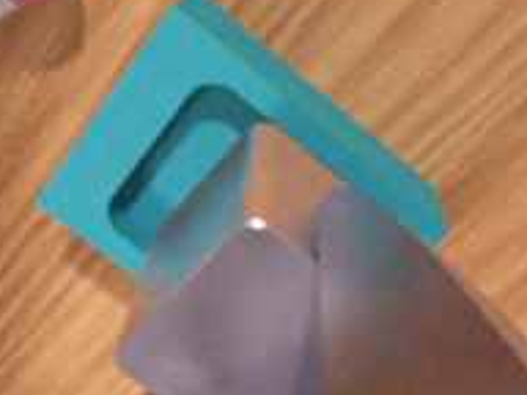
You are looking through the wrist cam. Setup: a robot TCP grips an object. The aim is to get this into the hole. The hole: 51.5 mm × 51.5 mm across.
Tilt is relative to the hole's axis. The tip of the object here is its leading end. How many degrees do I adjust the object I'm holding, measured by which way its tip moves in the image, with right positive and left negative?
4°

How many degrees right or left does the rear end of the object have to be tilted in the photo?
4° left.

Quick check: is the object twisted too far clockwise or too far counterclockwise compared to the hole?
clockwise

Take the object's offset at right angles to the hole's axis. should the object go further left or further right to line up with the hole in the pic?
further left

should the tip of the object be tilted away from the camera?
yes
